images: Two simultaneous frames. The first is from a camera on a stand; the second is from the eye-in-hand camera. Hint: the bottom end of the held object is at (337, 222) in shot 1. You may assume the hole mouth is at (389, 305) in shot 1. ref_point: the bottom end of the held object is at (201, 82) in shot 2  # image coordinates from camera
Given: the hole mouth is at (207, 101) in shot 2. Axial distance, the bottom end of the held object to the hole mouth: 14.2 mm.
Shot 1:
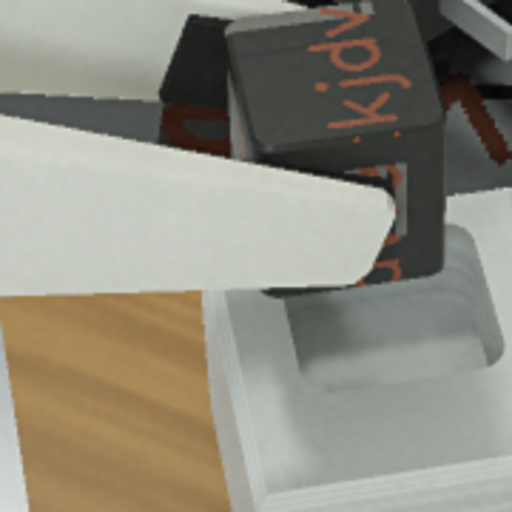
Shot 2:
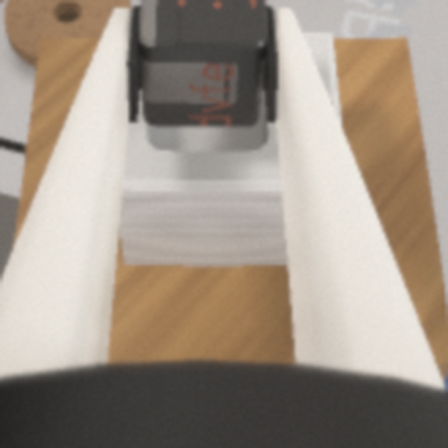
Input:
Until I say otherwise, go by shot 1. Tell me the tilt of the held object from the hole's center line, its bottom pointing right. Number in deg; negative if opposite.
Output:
-1
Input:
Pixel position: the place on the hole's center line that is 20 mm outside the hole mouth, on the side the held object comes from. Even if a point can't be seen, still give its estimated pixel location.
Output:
(387, 187)
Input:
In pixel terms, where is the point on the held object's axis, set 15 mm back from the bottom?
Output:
(336, 131)
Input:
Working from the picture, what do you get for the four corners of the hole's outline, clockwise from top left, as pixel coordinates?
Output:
(271, 247), (468, 218), (511, 364), (305, 396)
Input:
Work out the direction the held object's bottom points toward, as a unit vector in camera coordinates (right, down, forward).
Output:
[-0.03, 0.68, 0.73]
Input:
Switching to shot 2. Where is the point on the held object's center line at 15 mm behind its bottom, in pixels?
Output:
(202, 32)
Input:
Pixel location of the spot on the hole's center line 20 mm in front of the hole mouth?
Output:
(207, 40)
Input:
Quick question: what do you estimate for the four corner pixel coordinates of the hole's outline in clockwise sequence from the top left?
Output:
(149, 54), (264, 54), (269, 150), (145, 150)
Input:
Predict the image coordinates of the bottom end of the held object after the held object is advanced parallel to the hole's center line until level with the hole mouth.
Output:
(201, 123)
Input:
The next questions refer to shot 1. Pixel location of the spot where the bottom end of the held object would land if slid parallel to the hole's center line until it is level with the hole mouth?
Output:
(340, 305)
